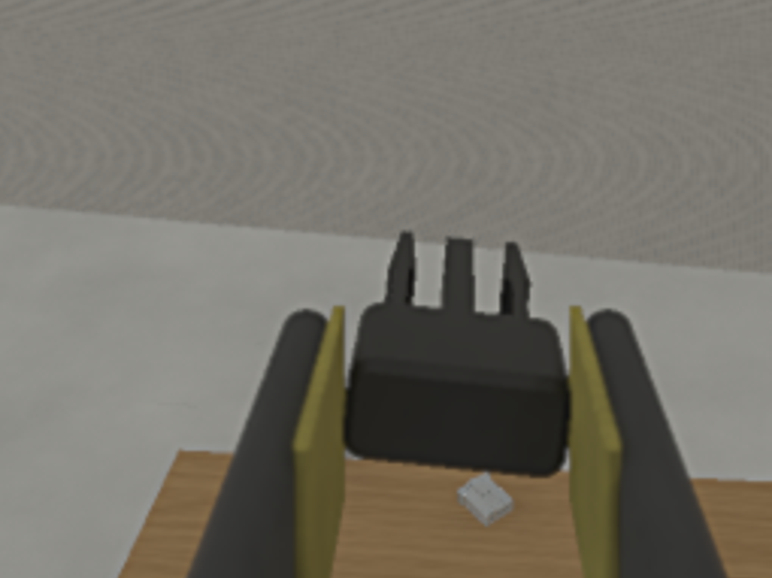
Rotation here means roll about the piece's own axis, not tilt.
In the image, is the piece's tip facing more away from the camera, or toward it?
Away

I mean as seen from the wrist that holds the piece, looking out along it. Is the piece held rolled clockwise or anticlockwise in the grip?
Clockwise

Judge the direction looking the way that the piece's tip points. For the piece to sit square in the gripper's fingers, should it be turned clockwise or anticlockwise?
Anticlockwise

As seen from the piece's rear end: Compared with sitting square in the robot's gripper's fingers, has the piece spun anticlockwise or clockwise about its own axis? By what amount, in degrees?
Clockwise, 6°
